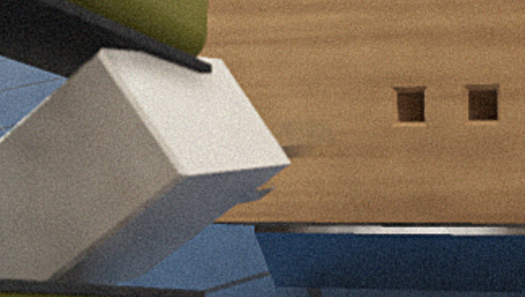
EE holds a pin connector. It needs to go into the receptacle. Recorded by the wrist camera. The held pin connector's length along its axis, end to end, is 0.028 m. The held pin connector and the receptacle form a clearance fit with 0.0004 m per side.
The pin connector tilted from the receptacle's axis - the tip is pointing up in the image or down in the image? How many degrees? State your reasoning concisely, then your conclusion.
Tip at (290, 160)
20 mm back along its center line: (138, 177)
If it were straight, that would be at (125, 131)
The difference has a component of 40.9 px down in the image
At about 13.77 px/mm, that's 40.9 / 13.77 = 3.0 mm
Its back end leans asin(3.0 / 20) = 9° that way, so its tip points up in the image
Answer: up, 9°
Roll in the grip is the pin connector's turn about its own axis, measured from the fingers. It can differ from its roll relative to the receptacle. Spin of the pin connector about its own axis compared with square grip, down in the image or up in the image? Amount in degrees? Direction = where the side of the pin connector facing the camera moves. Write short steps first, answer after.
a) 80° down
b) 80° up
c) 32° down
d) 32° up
Across its tip, its midline runs from (282, 149) to (297, 171)
Square in the fingers, that would run from (288, 147) to (291, 173)
So it's rolled about 32° up in the image
Answer: d
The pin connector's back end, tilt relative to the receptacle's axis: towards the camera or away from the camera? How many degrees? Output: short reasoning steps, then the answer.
Tip at (290, 160)
20 mm back along its center line: (138, 177)
If it were straight, that would be at (125, 131)
The difference has a component of 19.0 px towards the camera
At about 11.99 px/mm, that's 19.0 / 11.99 = 1.6 mm
Its back end leans asin(1.6 / 20) = 5° that way, so its tip points away from the camera
Answer: towards, 5°
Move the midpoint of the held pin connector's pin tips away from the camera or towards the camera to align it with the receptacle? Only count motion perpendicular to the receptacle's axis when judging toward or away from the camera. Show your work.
Tip at (290, 160), receptacle at (444, 105)
Gap along the axis ≈ 9.7 mm
Pushed straight in, it lands at (344, 170)
Its miss has a component of 83.2 px away from the camera
Scale that way ≈ 8.78 px/mm
Offset = 83.2 / 8.78 = 9.5 mm
Answer: towards
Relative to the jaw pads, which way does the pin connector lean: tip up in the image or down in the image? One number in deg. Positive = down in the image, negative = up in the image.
-14
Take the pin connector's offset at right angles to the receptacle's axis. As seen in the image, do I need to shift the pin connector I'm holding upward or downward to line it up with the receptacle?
upward
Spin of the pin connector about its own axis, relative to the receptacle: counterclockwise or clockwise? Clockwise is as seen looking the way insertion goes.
counterclockwise
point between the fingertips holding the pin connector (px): (138, 183)
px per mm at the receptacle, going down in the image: 9.8
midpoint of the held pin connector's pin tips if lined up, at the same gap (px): (400, 87)
